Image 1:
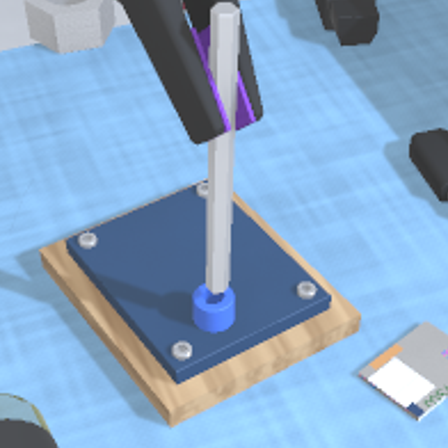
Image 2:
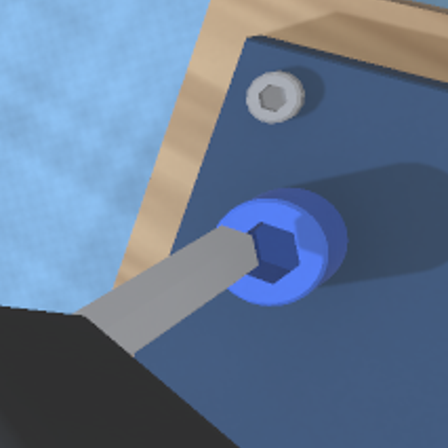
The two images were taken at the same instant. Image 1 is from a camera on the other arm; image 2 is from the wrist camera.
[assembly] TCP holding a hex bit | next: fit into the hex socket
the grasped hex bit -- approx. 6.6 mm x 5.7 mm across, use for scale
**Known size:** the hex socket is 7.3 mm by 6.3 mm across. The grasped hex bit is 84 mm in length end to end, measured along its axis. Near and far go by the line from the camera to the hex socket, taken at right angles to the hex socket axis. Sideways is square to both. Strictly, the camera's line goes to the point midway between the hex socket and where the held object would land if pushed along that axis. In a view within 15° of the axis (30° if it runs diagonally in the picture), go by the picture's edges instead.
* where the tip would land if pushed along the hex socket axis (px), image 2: (244, 244)
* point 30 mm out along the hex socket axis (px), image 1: (211, 216)
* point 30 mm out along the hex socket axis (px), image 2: (175, 308)
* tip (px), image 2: (229, 253)
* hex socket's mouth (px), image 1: (213, 296)

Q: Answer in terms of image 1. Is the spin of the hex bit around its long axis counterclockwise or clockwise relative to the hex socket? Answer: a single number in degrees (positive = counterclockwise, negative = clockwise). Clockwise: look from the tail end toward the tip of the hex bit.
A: 0

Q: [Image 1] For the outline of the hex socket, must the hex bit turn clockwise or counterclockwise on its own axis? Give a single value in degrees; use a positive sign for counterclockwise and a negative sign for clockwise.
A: 0
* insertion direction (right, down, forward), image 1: [0.01, 0.61, 0.79]
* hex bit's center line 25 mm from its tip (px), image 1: (219, 218)

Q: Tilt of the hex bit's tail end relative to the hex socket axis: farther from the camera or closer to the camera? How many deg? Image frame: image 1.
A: 1° farther
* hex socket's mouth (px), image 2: (266, 253)
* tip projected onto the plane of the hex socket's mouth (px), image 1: (217, 301)

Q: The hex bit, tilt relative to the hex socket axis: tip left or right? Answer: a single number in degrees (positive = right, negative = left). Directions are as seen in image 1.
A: -2

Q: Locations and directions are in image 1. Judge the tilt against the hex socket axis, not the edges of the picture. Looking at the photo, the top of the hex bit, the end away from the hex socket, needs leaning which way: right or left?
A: left
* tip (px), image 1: (217, 287)

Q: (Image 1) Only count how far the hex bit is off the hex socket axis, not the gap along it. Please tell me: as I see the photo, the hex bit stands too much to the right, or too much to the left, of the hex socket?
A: Too much to the right

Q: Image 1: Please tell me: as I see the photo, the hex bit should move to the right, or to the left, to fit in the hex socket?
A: To the left

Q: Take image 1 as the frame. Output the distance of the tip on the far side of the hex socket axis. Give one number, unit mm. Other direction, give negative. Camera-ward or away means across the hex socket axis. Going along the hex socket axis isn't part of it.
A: -2.2

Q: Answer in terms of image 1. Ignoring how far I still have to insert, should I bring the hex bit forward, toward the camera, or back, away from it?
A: I should bring it back.
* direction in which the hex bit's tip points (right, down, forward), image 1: [-0.03, 0.62, 0.78]
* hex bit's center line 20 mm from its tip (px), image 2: (163, 296)
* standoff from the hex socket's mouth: 5.6 mm

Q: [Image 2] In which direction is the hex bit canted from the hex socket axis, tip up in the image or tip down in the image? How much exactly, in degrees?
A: 1° up

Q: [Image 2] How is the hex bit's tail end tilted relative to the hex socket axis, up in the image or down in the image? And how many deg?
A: 1° down
